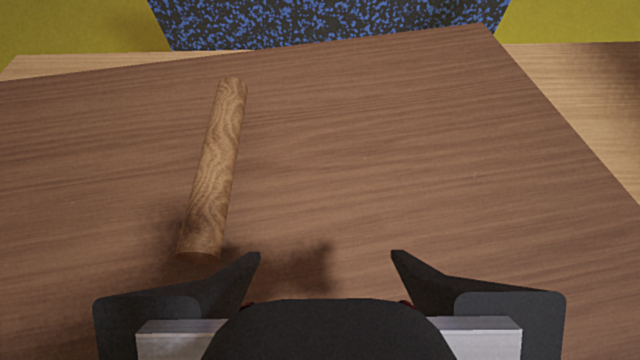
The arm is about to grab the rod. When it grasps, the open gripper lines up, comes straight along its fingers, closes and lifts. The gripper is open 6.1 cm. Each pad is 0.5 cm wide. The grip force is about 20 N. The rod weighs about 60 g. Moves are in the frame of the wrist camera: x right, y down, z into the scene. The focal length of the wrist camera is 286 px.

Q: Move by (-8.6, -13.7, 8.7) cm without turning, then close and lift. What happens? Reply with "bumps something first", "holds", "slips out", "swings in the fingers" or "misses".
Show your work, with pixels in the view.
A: Open fingertips: (172, 49) and (251, 47)
Their height above the table: 6.8 cm
Way in: clear.
Between the pads: nothing. They close 6.1 cm to the side of it.
Answer: misses
